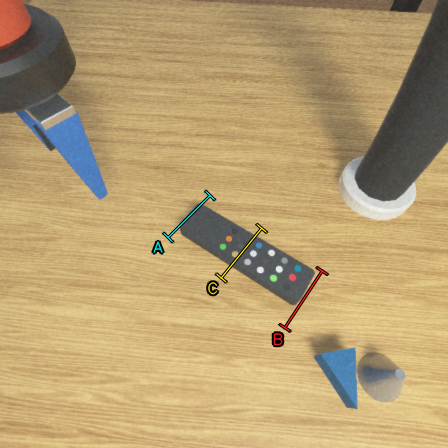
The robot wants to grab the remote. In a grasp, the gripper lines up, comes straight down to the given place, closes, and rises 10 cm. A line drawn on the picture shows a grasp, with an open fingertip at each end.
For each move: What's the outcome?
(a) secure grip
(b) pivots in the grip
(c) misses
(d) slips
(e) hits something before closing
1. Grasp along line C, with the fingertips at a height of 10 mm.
a
